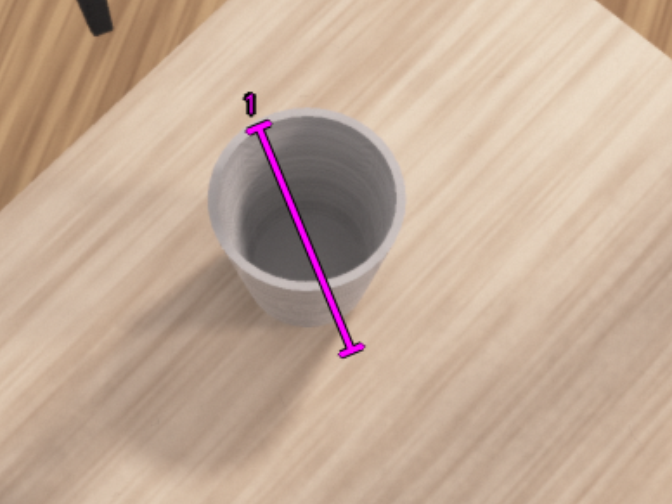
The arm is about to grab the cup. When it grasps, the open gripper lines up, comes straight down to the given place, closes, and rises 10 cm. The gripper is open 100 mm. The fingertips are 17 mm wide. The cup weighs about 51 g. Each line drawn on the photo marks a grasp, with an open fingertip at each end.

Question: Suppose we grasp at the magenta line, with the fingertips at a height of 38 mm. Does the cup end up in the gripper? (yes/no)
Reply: yes
